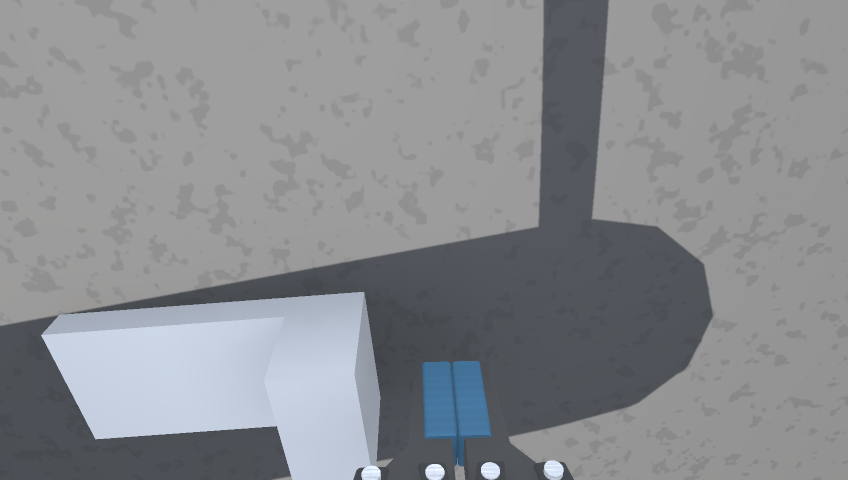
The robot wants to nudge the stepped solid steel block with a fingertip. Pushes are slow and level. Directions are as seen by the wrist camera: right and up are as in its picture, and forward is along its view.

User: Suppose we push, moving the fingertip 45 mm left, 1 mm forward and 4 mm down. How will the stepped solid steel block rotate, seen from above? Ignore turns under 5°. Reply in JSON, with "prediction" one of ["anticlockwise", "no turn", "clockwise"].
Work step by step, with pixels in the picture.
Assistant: The push goes from (450, 376) to (304, 388).
In the picture, it goes mostly left.
The center of mass is at (263, 381). Projected to the push's height, it's at (260, 390).
The push's line passes through the center of mass.
Pushing left, through the center of mass, slides it with almost no turn.
Answer: {"prediction": "no turn"}
